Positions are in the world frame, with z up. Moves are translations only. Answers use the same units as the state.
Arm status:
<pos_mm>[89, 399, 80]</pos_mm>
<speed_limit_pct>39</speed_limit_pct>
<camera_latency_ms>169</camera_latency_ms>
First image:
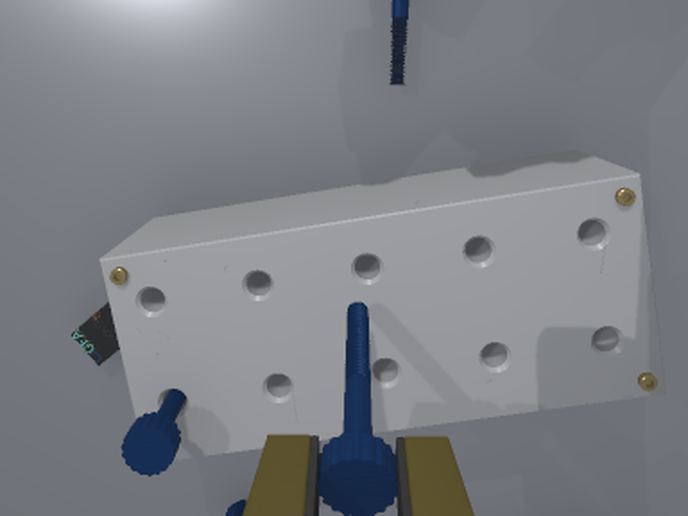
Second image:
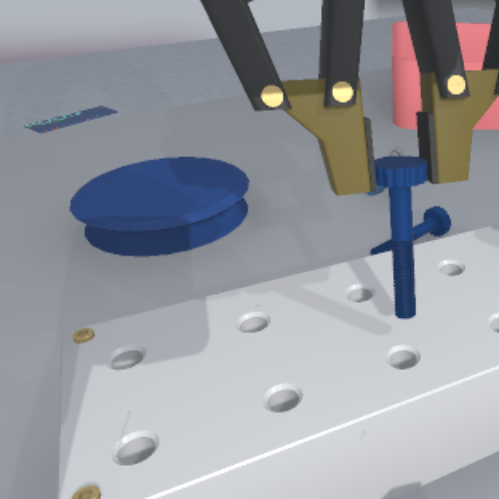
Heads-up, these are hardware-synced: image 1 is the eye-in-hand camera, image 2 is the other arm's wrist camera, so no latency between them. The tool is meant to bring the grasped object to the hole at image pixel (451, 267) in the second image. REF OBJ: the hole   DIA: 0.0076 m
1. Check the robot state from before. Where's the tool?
[89, 399, 80]
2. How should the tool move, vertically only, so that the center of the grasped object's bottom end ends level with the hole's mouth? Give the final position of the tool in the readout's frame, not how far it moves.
[89, 399, 72]
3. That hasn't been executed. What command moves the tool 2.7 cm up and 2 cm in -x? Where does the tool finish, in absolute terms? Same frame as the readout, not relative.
[69, 399, 107]
